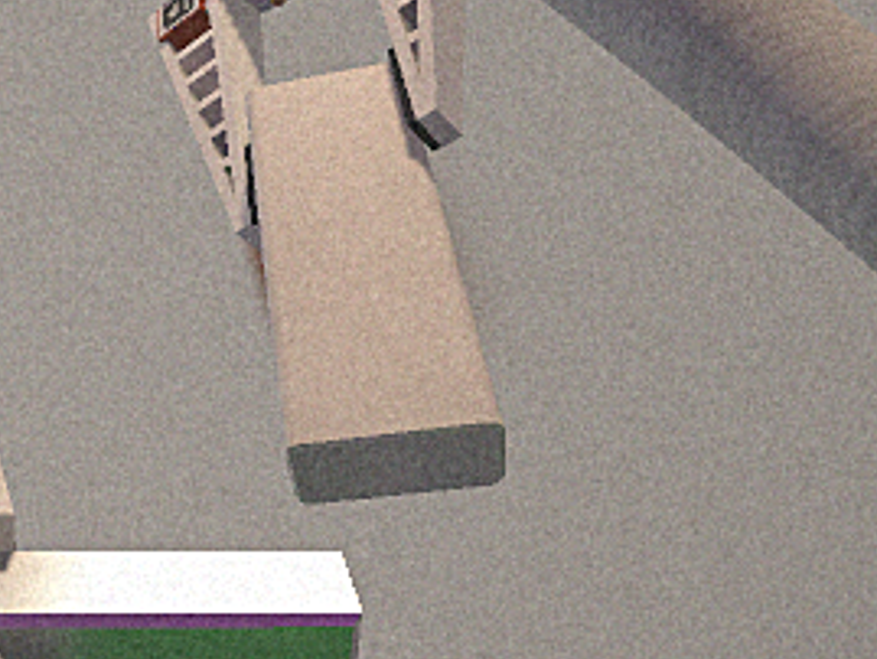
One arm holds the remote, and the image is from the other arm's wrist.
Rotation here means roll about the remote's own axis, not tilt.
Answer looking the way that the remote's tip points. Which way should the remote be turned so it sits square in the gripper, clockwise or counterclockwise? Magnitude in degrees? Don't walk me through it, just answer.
29.4 degrees clockwise
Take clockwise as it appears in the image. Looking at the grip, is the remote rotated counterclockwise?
No
